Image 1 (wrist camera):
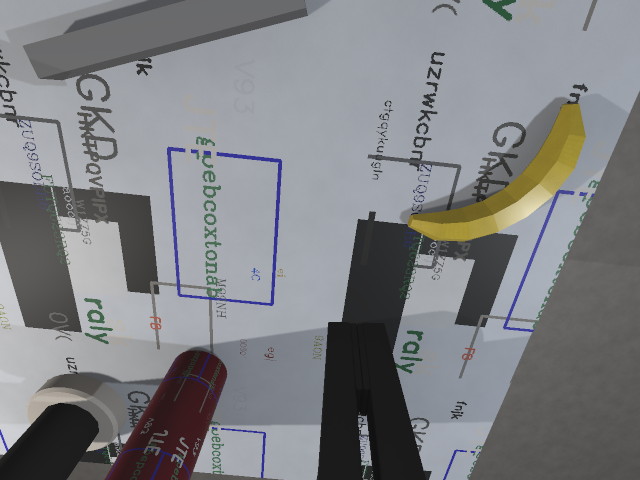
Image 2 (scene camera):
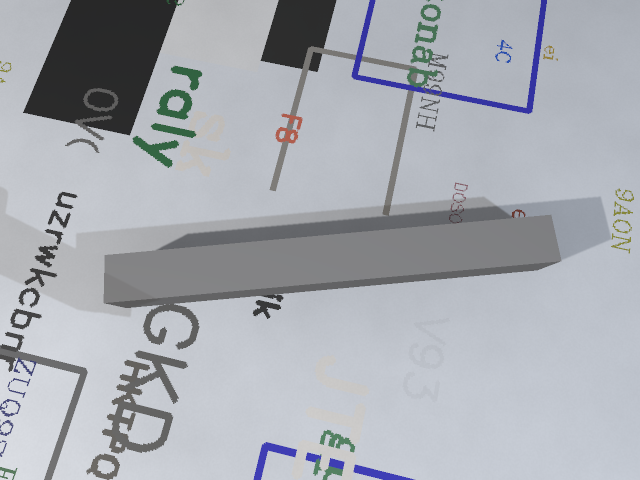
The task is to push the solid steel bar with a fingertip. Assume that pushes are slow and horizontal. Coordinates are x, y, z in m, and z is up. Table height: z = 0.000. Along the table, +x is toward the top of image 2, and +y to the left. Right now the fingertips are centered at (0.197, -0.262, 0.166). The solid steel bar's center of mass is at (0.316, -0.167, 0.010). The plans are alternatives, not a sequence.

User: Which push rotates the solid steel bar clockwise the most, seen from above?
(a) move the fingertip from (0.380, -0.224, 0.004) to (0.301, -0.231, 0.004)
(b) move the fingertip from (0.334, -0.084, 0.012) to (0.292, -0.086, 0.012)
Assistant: (a)
